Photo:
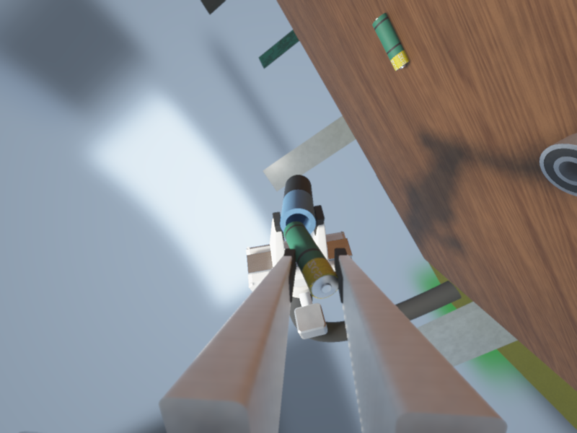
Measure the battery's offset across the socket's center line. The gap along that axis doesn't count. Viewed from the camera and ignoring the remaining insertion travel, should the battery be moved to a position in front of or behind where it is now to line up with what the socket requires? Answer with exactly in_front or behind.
behind
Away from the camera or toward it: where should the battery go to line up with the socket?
Away from it
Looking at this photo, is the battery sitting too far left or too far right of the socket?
It's sitting too far left.
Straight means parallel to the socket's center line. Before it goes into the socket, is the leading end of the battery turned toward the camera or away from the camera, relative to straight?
away
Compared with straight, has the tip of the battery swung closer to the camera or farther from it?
farther
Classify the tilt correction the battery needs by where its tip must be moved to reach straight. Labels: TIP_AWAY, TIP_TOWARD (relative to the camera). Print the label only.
TIP_TOWARD
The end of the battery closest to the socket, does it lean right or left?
It leans left.
